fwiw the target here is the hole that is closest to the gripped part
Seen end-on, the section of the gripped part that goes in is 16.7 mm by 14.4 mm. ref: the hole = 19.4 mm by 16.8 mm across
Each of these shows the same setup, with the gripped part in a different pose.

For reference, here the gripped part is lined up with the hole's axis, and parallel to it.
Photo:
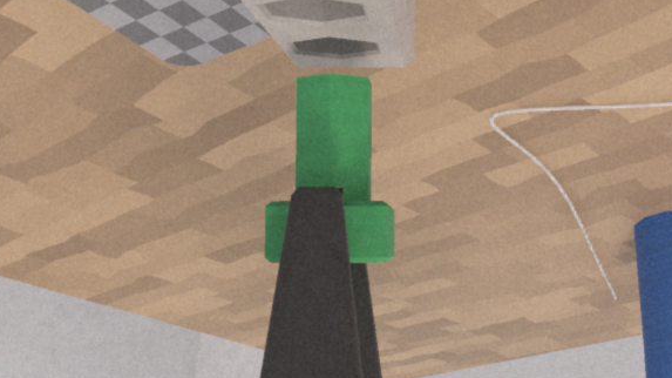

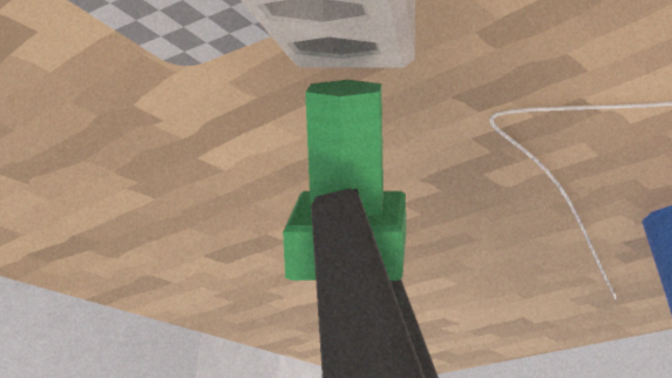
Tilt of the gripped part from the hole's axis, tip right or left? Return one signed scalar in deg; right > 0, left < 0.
-2
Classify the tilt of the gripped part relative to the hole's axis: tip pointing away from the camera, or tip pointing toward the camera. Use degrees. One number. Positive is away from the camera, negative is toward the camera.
-22
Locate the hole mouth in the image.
[335, 48]
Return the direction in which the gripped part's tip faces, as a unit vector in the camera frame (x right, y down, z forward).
[0.00, -0.96, -0.29]

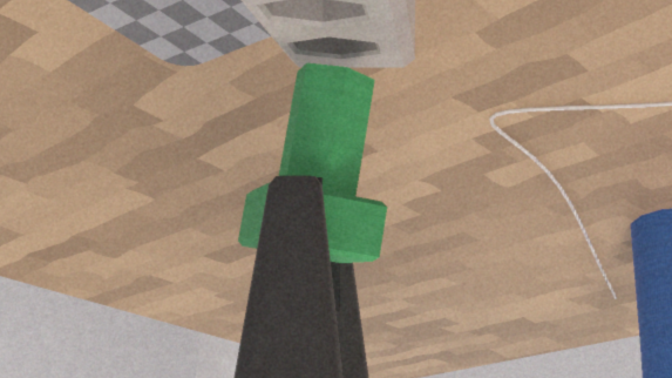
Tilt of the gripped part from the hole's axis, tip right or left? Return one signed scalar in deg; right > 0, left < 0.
9
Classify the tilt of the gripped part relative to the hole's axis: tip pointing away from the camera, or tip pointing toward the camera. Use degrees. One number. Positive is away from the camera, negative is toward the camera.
4
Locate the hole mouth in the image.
[335, 48]
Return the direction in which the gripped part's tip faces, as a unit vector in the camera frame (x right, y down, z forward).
[0.14, -0.97, 0.18]

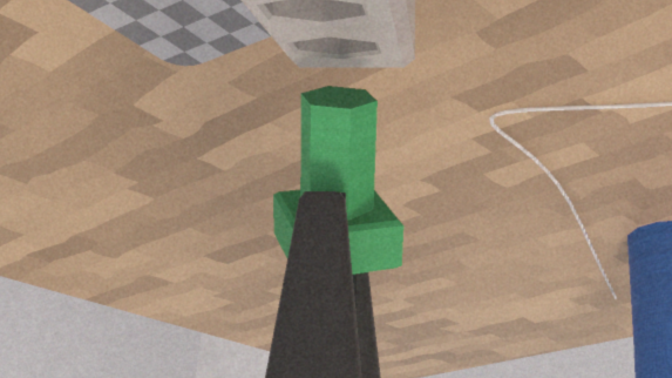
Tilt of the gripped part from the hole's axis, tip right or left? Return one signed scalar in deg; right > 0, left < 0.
1
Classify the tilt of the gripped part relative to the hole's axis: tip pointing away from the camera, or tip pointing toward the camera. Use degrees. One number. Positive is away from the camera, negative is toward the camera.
-27
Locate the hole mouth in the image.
[335, 48]
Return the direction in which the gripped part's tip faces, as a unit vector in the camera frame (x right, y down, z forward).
[0.06, -0.93, -0.37]
